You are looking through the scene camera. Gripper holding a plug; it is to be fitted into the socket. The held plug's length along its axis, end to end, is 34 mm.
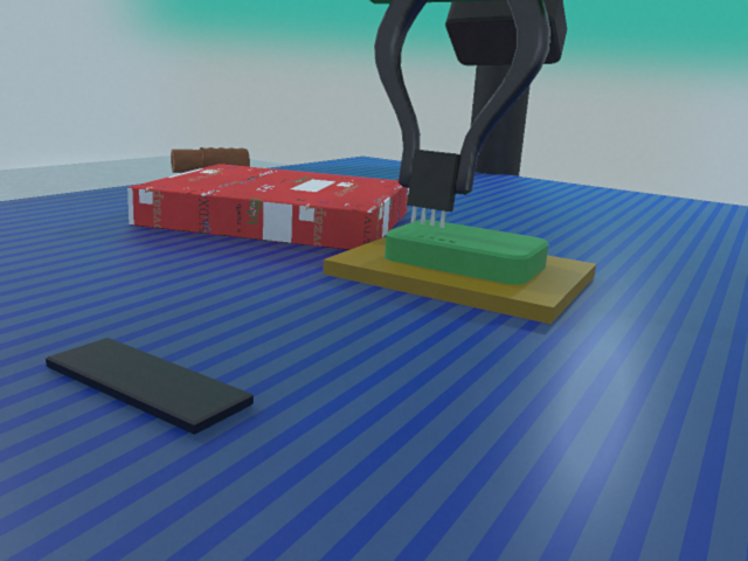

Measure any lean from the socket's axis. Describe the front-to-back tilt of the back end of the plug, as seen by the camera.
Leaning away from the camera

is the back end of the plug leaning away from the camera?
yes

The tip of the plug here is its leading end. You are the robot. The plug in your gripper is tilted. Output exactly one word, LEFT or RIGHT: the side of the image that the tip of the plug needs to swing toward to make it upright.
RIGHT

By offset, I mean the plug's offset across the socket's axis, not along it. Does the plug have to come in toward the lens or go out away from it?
in

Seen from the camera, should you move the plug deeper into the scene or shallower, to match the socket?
Shallower

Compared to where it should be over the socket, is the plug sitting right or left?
left

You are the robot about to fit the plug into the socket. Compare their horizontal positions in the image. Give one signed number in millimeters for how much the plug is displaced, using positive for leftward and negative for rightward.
+5 mm

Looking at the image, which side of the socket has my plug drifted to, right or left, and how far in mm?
Left, 5 mm
